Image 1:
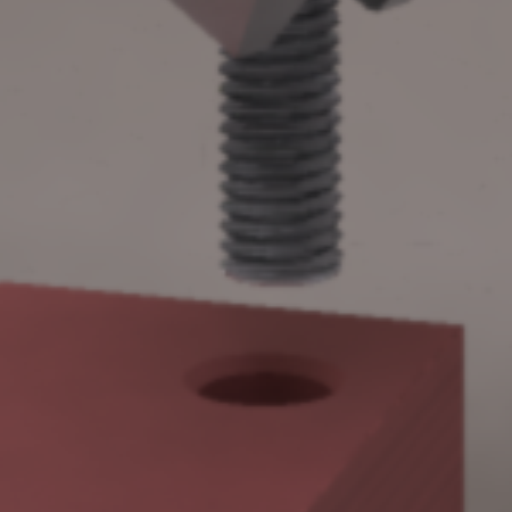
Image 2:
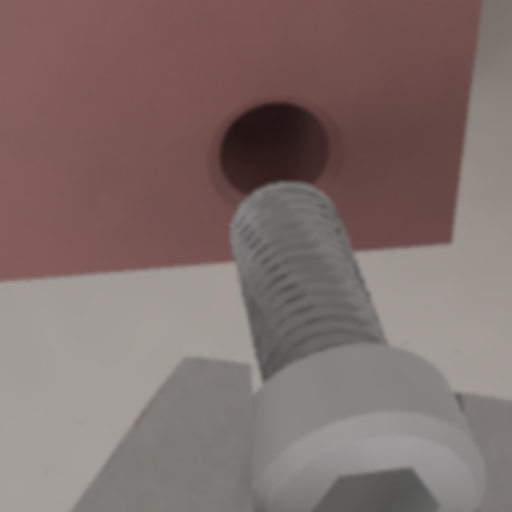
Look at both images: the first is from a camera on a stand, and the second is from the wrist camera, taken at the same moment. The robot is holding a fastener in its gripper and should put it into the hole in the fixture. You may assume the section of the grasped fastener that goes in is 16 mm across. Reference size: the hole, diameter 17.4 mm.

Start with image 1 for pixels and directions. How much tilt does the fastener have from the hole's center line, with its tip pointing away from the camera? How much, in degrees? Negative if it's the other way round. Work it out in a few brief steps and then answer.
If it were straight, the fastener would be seen about 74° from end-on
It's seen about 74° from end-on
Its rear end leans 74 - 74 = 0°
So: 0

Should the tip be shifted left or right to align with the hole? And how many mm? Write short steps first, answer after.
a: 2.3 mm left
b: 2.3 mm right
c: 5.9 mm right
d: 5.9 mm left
Tip at (281, 270), hole at (264, 379)
Gap along the axis ≈ 15.0 mm
Pushed straight in, it lands at (282, 384)
Its miss has a component of 17.6 px right
Scale that way ≈ 7.76 px/mm
Offset = 17.6 / 7.76 = 2.3 mm
So: a

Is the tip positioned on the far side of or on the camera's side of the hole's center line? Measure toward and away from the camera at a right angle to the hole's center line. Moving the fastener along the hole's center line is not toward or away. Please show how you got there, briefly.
Image 1: tip at (281, 270), hole at (264, 379)
Image 2: tip at (284, 227), hole at (277, 159)
Let g be the gap along the axis, d the offset away from image 1's camera, and s the offset to the right in image 1
s ≈ 2.3 mm
In image 1 it looks 13.6 mm out along the axis: 0.95 g + 0.31 d = 13.6
In image 2 it looks -2.0 mm across the axis (right is positive): 1.0 d + 0.03 s = -2.0
Solving: g = 15.0 mm, d = -2.1 mm
So: Camera's side
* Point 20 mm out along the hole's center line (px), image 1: (263, 227)
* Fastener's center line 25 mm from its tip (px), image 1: (279, 78)
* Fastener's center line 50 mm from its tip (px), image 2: (362, 486)
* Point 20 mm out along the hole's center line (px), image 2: (299, 228)
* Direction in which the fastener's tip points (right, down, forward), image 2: [-0.20, -0.56, 0.80]
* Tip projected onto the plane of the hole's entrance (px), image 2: (268, 175)
